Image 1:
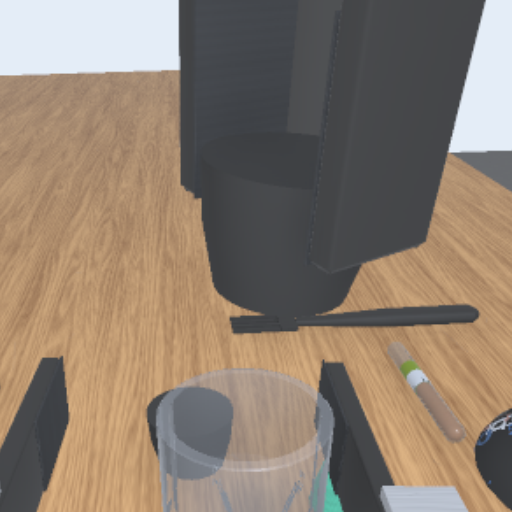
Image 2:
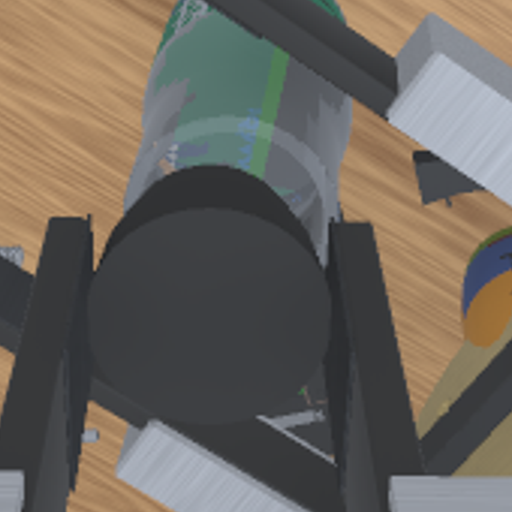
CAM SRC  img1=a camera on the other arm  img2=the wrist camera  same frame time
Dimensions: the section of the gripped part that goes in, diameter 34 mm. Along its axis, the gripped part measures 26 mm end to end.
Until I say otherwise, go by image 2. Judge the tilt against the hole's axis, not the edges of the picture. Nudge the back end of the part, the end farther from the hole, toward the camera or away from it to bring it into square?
Away from it
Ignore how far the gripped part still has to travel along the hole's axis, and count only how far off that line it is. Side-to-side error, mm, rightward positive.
-2.8 mm
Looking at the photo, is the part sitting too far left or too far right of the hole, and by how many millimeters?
Too far left, 2.8 mm
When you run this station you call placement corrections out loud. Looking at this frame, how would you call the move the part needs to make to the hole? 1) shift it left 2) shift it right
2
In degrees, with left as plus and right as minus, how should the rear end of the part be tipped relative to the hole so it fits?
+4.3°
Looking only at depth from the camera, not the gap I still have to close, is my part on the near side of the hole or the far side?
It's on the near side.
